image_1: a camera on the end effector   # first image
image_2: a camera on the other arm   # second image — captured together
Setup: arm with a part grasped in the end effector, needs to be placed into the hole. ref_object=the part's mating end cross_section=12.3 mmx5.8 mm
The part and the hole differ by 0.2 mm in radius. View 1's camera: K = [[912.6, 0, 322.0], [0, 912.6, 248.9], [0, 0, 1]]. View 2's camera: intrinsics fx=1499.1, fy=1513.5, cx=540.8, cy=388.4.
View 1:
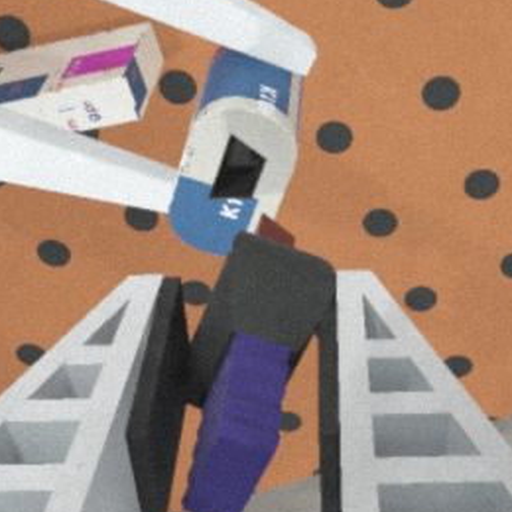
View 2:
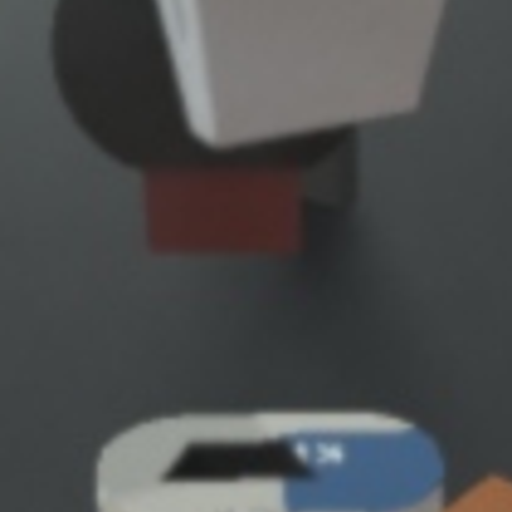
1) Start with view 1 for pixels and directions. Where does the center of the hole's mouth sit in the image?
x=238, y=173

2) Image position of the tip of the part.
x=267, y=249

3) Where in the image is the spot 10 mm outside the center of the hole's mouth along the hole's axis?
x=232, y=209

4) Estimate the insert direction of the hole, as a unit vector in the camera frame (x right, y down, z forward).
[0.03, -0.62, 0.79]

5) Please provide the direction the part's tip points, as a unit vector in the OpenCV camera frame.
[0.05, -0.59, 0.81]

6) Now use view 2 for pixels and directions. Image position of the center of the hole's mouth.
x=239, y=460

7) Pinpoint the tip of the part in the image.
x=225, y=239

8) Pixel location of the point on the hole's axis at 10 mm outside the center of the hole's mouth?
x=237, y=356

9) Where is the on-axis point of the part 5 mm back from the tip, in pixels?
x=223, y=184

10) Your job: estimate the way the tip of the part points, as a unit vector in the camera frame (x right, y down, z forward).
[-0.07, 0.86, 0.51]

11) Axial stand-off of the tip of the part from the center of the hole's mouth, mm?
18 mm

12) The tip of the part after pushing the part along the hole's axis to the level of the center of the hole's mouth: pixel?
x=228, y=425

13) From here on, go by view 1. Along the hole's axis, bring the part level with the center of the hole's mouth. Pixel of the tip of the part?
x=275, y=180

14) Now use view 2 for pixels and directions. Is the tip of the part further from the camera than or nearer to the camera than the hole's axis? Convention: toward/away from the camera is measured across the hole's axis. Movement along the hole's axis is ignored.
further

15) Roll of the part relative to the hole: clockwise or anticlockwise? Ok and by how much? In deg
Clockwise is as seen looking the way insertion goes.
2° clockwise

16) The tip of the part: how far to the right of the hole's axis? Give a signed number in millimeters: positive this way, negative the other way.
-1

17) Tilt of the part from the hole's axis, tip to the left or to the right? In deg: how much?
1° right
